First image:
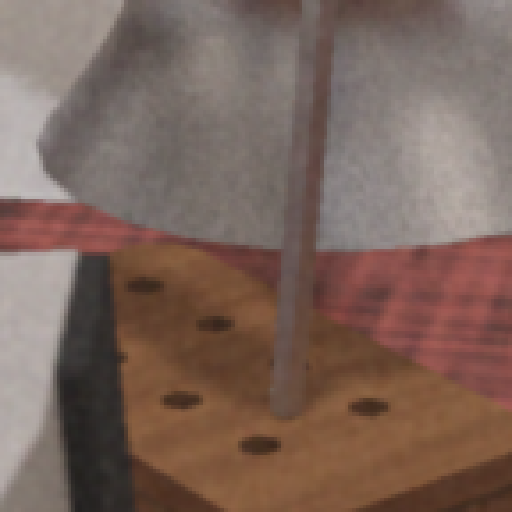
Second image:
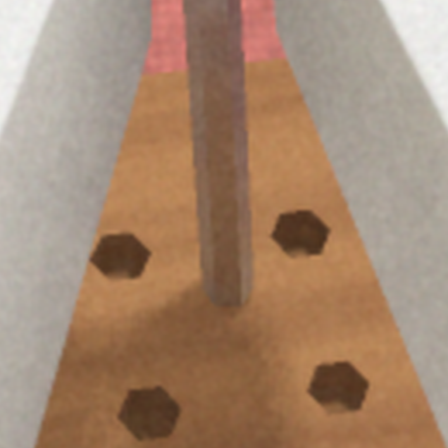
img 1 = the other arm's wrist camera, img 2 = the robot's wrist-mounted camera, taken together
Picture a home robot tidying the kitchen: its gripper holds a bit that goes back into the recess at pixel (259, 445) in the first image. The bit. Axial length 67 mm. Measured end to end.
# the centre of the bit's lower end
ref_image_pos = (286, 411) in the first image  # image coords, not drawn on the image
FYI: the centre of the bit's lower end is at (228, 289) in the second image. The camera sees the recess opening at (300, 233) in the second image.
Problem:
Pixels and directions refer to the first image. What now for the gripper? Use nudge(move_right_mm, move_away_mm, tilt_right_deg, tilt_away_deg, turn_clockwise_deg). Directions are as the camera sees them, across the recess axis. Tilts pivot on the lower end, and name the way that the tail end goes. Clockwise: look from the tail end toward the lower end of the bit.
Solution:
nudge(-2.8, -7.5, -5, -1, -8)
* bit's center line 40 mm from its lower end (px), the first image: (315, 53)
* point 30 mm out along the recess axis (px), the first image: (255, 176)
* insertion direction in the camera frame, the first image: [0.00, 0.92, 0.40]
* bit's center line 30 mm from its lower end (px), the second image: (214, 44)
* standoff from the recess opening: 0 mm
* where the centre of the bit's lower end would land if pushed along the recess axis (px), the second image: (227, 291)
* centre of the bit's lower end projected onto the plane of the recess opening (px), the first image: (286, 413)
